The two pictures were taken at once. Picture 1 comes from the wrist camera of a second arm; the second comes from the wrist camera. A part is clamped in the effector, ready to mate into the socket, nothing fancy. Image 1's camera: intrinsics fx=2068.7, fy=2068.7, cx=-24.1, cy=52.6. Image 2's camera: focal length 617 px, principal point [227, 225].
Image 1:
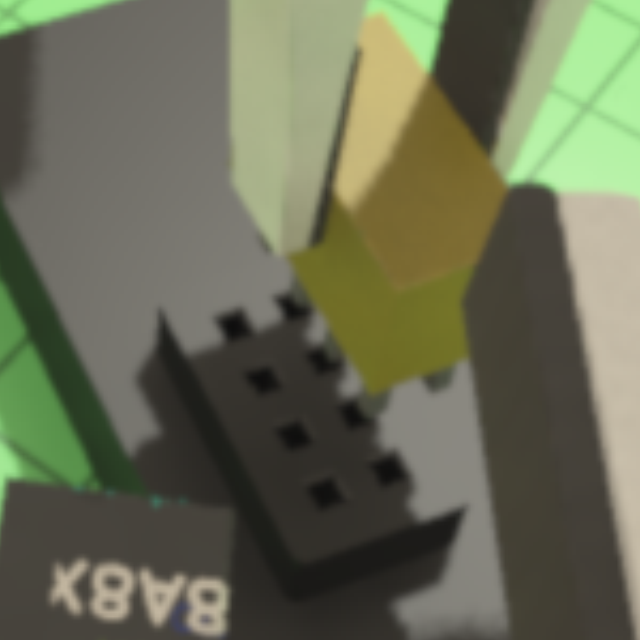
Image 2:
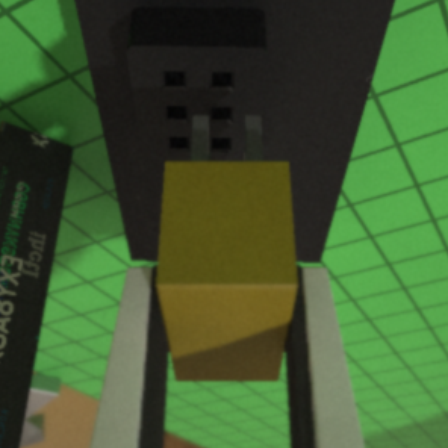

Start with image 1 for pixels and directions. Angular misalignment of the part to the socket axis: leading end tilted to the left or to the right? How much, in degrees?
0 deg
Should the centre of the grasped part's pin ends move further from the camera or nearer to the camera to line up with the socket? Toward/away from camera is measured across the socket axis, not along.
nearer
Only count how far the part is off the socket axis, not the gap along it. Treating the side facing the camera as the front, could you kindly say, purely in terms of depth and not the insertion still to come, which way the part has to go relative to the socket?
Toward the front
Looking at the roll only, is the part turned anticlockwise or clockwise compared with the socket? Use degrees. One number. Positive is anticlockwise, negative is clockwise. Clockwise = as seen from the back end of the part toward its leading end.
+1
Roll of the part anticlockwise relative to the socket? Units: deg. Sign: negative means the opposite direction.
+1
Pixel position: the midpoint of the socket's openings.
[310, 394]
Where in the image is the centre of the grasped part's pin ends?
[351, 311]
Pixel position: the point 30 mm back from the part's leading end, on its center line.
[388, 149]
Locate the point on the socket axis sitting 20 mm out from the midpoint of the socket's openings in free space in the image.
[330, 298]
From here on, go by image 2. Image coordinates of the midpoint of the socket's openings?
[199, 130]
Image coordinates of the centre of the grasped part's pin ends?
[227, 170]
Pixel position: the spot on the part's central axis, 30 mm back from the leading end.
[227, 333]
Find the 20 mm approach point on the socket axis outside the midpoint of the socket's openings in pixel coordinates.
[196, 220]
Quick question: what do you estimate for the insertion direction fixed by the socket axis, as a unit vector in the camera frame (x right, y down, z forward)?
[0.00, -0.83, 0.56]
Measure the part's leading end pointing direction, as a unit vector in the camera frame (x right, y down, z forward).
[0.00, -0.83, 0.56]
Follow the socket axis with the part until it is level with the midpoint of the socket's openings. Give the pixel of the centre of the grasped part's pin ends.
[227, 121]
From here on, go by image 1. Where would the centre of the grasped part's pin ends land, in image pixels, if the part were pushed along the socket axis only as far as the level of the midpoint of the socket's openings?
[338, 364]
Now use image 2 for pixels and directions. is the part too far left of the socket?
no
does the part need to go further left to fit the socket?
yes
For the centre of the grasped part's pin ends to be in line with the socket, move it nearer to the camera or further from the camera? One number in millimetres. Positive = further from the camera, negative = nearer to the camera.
+2.5
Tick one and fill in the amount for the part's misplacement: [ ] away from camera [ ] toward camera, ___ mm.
Toward camera, 2.5 mm
